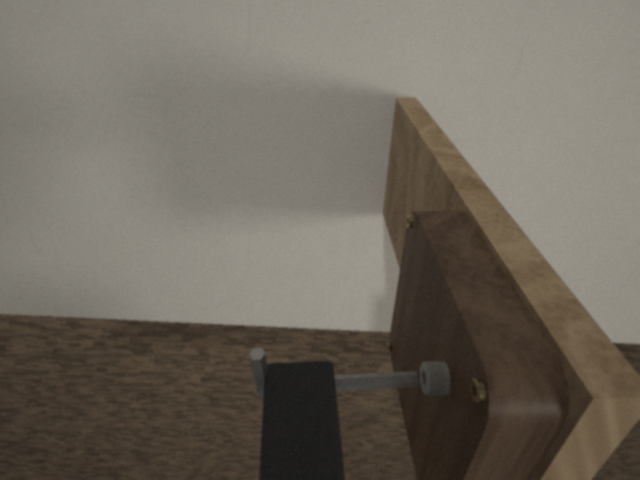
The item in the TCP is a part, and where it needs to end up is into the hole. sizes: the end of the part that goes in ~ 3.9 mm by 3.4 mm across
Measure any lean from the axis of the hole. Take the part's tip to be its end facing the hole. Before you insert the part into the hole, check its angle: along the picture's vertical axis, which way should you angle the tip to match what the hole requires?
Down
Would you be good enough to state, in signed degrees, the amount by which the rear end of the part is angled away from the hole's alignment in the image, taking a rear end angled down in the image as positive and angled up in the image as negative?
+2°
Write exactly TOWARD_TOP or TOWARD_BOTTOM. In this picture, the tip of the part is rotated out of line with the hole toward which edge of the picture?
TOWARD_TOP
